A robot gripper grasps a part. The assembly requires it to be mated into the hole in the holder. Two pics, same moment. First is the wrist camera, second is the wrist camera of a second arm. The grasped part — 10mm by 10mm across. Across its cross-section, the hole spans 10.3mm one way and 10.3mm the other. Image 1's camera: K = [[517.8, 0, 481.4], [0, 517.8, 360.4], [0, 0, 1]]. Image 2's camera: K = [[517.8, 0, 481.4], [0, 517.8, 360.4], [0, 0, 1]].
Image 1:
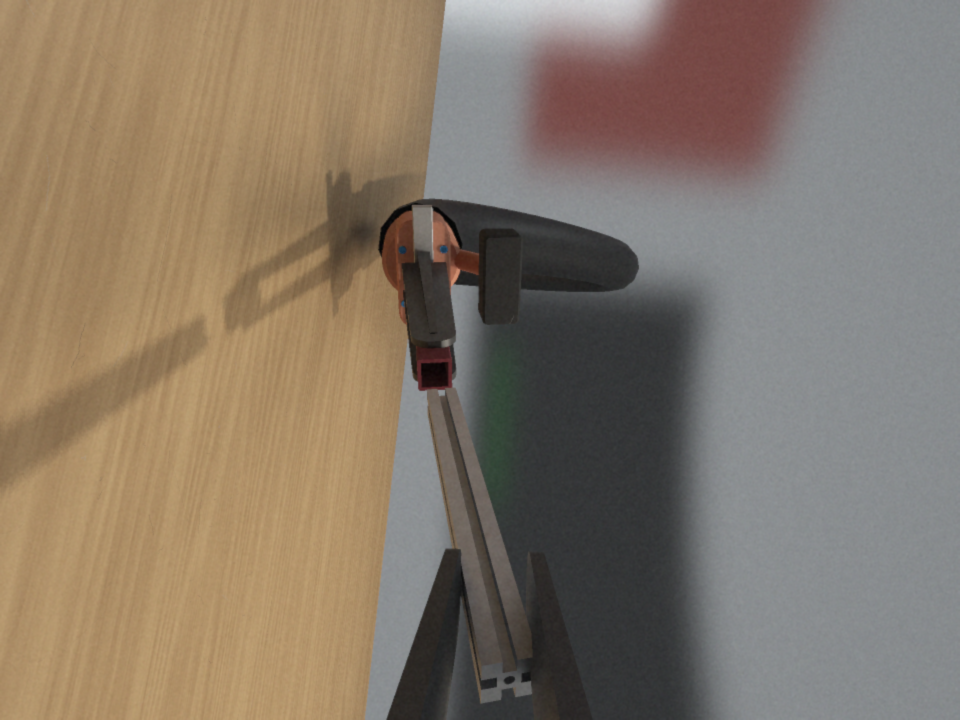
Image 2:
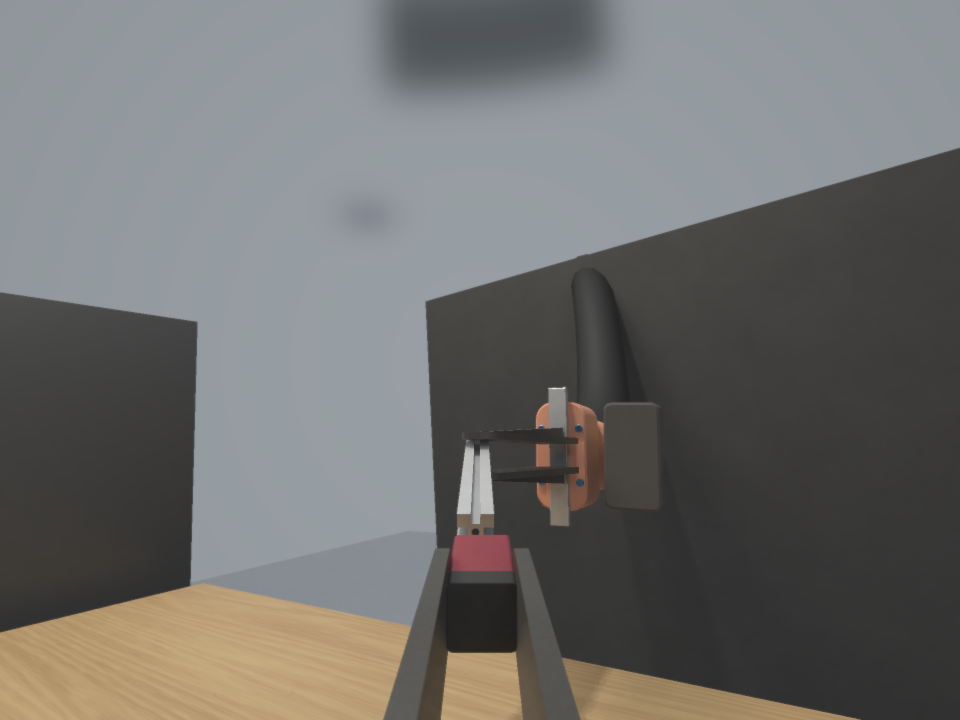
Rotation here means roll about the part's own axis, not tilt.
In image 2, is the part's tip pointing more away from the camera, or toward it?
Toward

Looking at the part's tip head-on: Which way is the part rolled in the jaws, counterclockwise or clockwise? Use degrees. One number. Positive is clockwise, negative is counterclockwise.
0
